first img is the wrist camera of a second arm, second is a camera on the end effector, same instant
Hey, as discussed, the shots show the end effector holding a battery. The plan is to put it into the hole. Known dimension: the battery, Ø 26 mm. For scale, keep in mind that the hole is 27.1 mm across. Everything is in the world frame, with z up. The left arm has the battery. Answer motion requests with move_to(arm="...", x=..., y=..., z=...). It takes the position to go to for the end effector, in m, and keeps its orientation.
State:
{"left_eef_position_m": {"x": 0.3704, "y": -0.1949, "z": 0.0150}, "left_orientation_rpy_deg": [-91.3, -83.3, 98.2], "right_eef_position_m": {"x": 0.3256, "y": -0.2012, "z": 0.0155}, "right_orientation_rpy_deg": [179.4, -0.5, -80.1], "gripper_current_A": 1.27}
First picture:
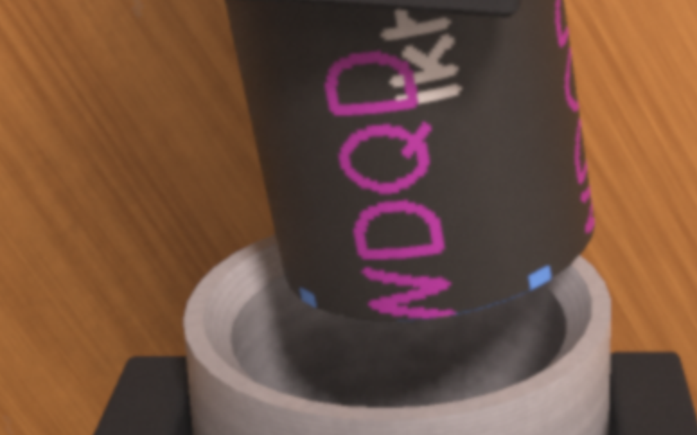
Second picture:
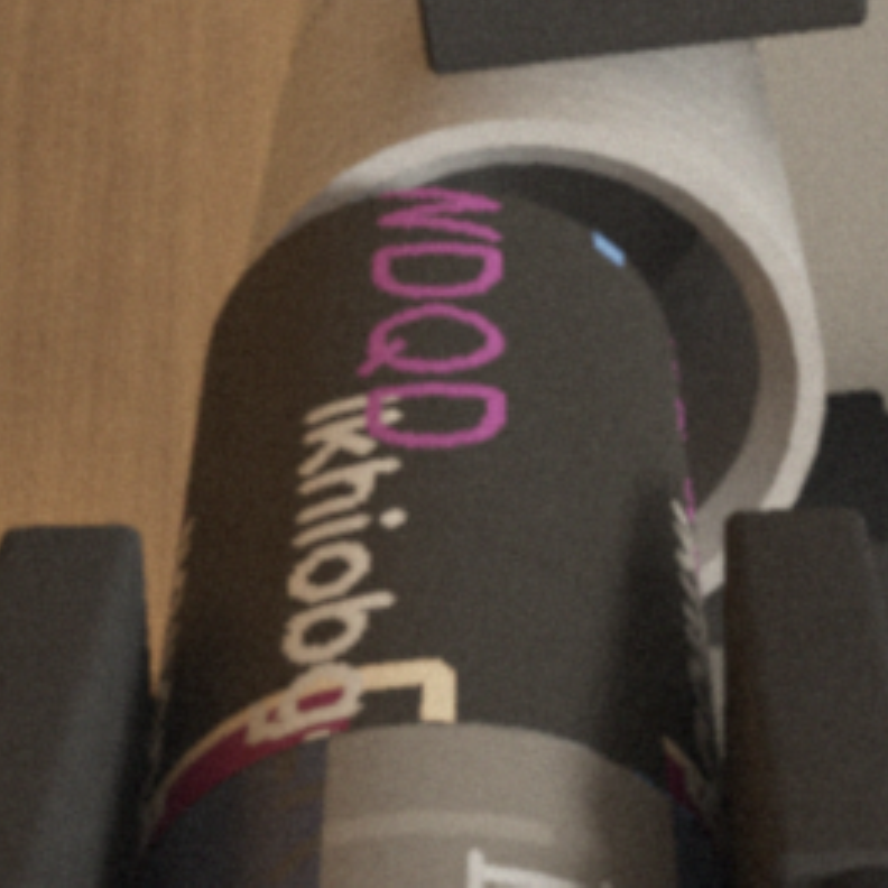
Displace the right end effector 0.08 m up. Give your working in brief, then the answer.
Now at {"x": 0.3256, "y": -0.2012, "z": 0.0155}
Move by {"x": 0.0000, "y": 0.0000, "z": 0.0800}
x: 0.3256 + 0.0000 = 0.3256
y: -0.2012 + 0.0000 = -0.2012
z: 0.0155 + 0.0800 = 0.0955
Final answer: move_to(arm="right", x=0.3256, y=-0.2012, z=0.0955)
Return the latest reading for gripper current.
1.27 A
